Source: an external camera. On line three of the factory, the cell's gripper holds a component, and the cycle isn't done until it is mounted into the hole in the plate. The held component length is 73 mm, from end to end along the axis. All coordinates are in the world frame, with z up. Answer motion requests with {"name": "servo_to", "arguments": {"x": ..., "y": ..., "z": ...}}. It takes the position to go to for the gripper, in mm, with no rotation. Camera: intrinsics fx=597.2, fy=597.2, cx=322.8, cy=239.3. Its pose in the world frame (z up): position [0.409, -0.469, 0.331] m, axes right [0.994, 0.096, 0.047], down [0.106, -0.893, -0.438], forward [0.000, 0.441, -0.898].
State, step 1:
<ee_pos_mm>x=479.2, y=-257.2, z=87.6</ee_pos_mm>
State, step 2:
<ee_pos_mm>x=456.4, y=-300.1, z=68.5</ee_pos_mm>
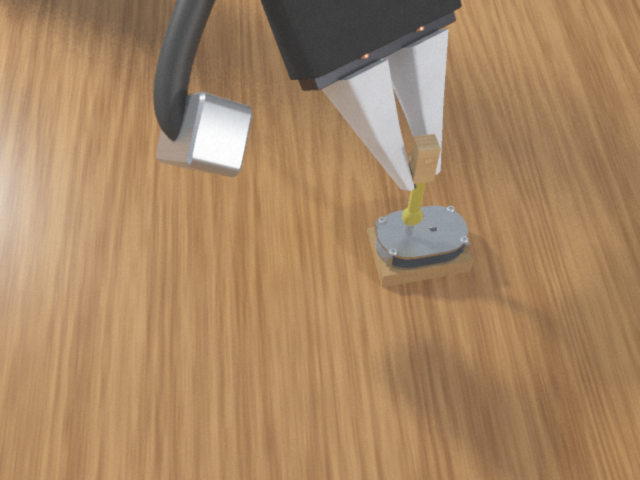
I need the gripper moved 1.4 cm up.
{"name": "servo_to", "arguments": {"x": 456.4, "y": -300.1, "z": 82.5}}
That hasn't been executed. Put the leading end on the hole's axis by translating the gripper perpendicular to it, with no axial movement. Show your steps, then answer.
Now at x=456.4, y=-300.1, z=68.5
Move by x=14.9, y=7.2, z=-0.5
x: 456.4 + 14.9 = 471.3
y: -300.1 + 7.2 = -292.9
z: 68.5 - 0.5 = 68.0
=> {"name": "servo_to", "arguments": {"x": 471.3, "y": -292.9, "z": 68.0}}
